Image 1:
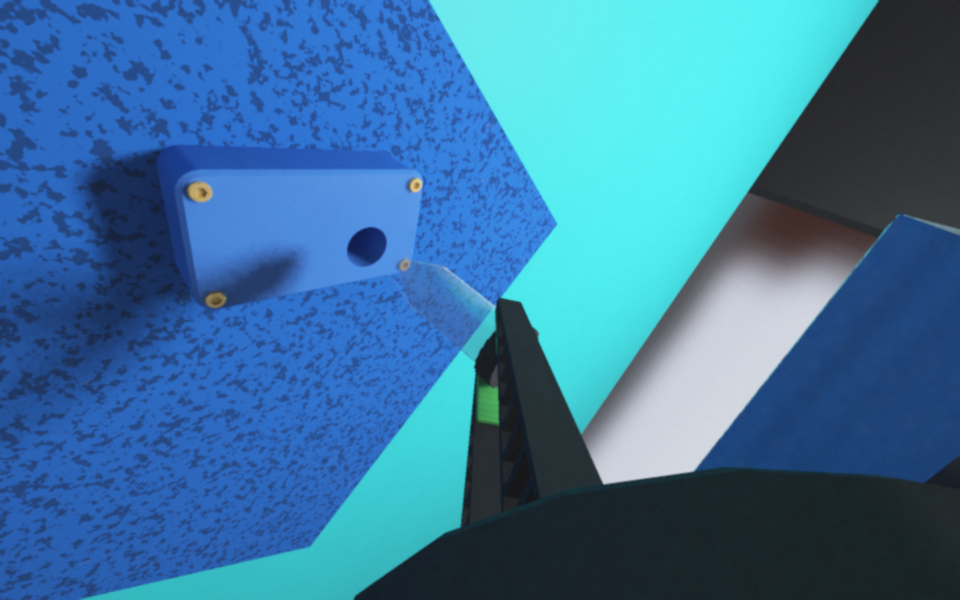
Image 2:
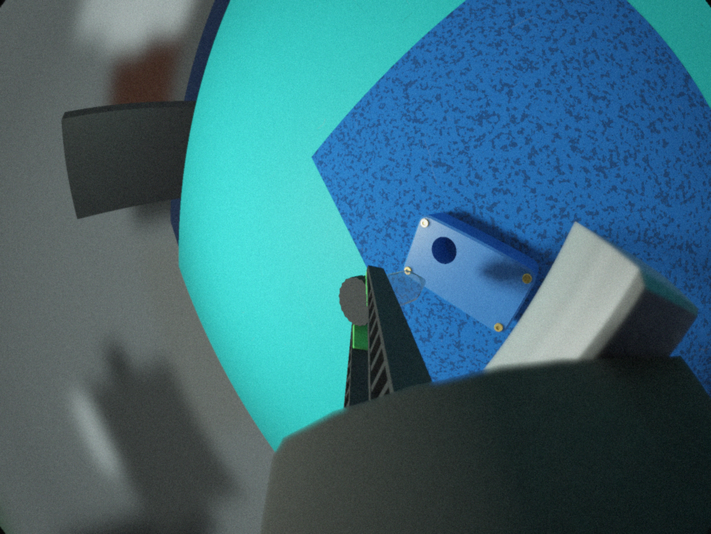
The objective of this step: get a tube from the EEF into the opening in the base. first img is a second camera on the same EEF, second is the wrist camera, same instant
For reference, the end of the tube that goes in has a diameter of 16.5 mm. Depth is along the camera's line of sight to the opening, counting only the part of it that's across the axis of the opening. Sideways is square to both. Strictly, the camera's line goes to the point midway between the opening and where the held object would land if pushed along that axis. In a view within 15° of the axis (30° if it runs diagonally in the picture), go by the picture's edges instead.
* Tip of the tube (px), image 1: (401, 264)
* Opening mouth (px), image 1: (367, 247)
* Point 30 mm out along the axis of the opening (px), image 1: (408, 283)
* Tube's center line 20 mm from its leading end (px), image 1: (440, 296)
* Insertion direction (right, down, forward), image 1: [-0.66, -0.51, 0.55]
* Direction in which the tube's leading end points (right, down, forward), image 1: [-0.70, -0.55, 0.45]
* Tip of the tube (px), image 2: (422, 281)
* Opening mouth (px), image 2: (443, 250)
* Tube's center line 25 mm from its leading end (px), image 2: (395, 289)
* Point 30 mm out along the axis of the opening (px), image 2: (421, 260)
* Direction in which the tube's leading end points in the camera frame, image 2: [0.71, -0.12, 0.69]
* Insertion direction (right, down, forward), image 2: [0.67, -0.24, 0.71]
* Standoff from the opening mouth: 31.5 mm
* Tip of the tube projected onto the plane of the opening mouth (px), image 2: (445, 267)
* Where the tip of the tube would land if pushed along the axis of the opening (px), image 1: (356, 226)

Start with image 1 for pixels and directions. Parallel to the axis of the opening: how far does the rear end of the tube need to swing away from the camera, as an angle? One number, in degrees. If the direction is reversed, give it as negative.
-7

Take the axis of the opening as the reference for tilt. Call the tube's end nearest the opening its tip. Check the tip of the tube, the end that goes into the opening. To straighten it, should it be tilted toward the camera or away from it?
Away from it

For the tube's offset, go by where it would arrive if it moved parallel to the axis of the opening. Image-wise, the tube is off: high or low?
High

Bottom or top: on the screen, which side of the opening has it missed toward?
top

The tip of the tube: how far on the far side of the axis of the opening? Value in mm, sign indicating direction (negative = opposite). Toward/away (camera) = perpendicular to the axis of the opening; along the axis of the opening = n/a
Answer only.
-10.7
